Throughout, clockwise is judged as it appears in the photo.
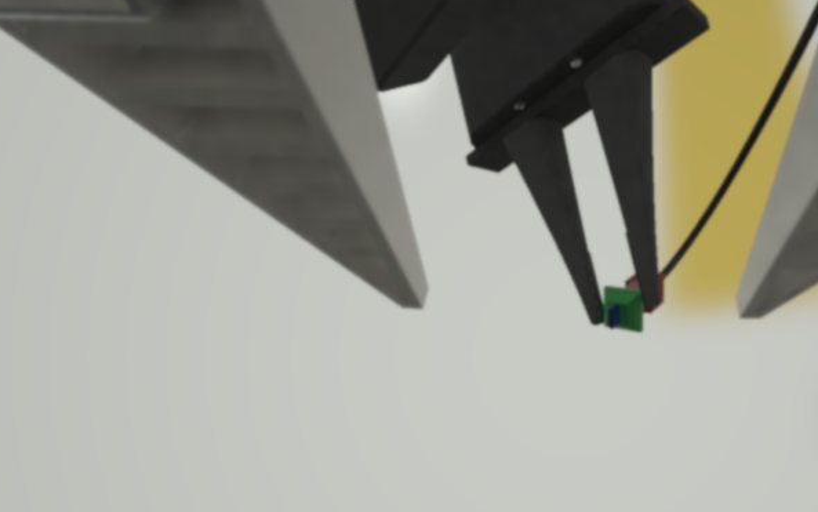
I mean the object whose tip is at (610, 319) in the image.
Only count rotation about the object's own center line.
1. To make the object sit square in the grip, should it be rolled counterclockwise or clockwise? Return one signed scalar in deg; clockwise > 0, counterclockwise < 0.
-26

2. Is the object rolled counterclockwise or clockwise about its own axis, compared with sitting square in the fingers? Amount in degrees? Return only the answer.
clockwise, 26°
